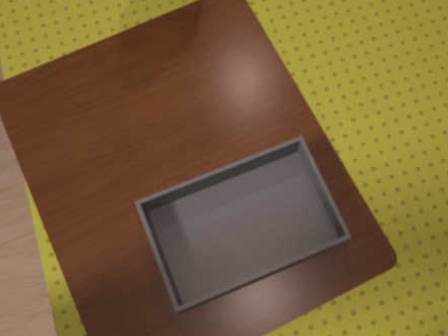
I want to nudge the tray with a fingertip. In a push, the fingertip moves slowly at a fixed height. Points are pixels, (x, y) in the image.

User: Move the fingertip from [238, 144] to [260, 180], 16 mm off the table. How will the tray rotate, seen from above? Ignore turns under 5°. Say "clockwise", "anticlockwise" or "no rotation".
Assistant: clockwise
